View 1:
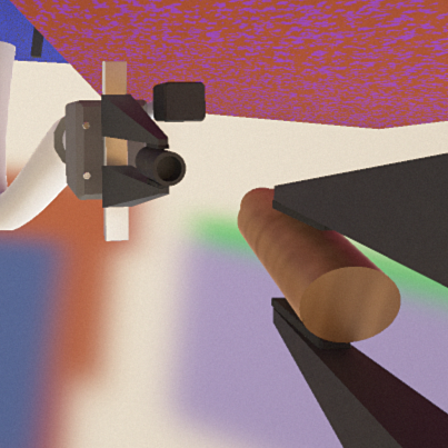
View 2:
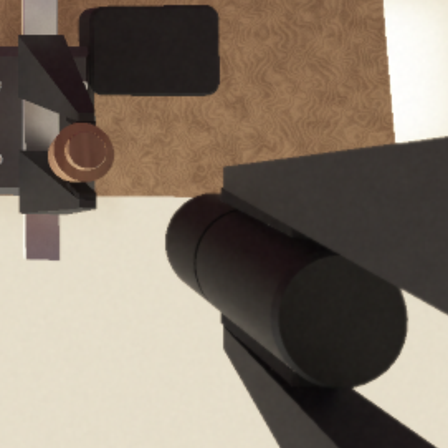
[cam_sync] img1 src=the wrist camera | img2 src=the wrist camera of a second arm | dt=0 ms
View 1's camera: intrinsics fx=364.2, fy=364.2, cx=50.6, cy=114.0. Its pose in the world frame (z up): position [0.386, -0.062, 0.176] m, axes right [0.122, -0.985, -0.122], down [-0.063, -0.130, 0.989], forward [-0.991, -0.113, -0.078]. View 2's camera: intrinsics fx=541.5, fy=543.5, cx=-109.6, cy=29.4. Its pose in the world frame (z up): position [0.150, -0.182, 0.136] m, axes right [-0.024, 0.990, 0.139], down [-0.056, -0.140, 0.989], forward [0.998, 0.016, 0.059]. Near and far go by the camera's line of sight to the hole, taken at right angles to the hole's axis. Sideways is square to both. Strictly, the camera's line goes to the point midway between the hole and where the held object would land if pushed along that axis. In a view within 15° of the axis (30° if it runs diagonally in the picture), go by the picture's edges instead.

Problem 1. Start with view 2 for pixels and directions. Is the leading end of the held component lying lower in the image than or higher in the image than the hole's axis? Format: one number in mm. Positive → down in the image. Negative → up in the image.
-3.7

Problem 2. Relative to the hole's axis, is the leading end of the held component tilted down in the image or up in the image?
up

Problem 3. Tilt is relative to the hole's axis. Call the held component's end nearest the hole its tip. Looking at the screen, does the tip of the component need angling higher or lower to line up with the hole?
Lower

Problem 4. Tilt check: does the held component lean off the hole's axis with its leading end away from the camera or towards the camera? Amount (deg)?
towards, 17.3°

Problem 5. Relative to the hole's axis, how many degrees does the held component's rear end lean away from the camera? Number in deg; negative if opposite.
17.3

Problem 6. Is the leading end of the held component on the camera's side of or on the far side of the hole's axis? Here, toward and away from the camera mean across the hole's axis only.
far side

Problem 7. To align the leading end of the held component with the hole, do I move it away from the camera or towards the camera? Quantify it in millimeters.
towards, 2.2 mm
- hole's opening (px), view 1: (169, 168)
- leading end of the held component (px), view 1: (260, 204)
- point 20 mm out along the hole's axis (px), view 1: (191, 177)
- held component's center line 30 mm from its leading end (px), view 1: (331, 286)
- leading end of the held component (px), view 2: (86, 150)
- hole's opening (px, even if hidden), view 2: (214, 243)
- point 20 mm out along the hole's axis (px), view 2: (152, 205)
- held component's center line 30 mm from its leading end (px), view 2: (74, 156)
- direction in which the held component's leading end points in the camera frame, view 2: [-0.20, -0.28, -0.94]
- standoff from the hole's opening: 65.4 mm
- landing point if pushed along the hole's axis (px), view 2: (238, 229)
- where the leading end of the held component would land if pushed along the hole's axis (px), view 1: (161, 164)

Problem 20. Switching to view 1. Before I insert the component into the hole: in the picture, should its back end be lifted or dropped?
Lifted

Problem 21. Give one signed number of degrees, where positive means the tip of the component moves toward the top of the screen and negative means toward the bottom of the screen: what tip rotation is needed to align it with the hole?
-17.7
